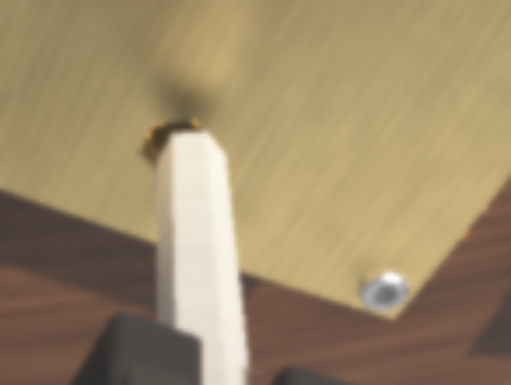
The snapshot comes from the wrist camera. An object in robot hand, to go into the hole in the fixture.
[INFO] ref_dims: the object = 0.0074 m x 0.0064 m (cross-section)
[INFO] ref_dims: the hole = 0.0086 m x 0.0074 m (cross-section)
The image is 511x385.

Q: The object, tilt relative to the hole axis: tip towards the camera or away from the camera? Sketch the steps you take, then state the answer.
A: If it were straight, the object would be seen about 37° from end-on
It's seen about 31° from end-on
Its rear end leans 37 - 31 = 6° towards the camera, so its tip points away from the camera
Final answer: away
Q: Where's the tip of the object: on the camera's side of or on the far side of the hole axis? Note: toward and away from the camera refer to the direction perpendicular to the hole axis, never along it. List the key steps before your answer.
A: Tip at [191, 156], hole at [177, 150]
Gap along the axis ≈ 5.0 mm
Pushed straight in, it lands at [190, 130]
Its miss has a component of 20.2 px towards the camera
Scale that way ≈ 6.92 px/mm
Offset = 20.2 / 6.92 = 2.9 mm
Final answer: camera's side
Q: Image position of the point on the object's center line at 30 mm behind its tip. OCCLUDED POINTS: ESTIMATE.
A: [200, 335]
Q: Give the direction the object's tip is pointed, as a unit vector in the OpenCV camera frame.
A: [-0.01, -0.45, 0.89]
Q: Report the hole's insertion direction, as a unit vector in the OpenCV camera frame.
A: [0.00, -0.55, 0.84]
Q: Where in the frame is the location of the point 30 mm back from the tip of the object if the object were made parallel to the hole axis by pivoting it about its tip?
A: [194, 362]
